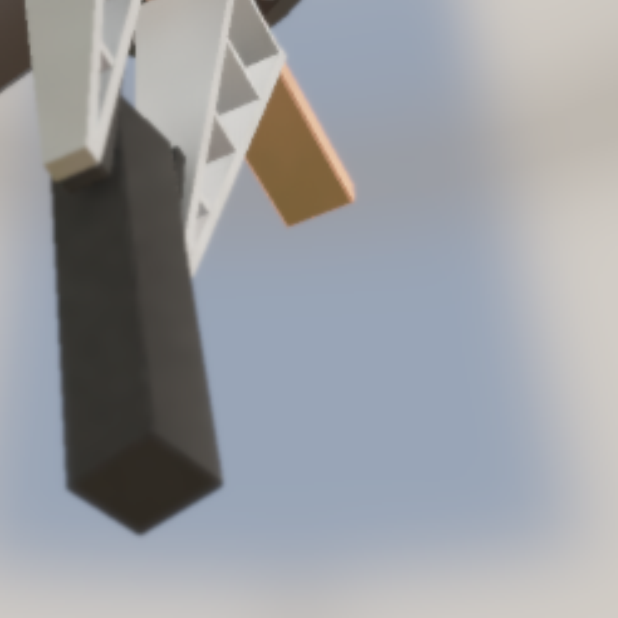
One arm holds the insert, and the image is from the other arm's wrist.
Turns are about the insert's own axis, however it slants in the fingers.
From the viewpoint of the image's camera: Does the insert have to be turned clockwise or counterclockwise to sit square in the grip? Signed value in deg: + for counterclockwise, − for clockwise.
-10.8

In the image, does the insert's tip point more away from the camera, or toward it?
toward
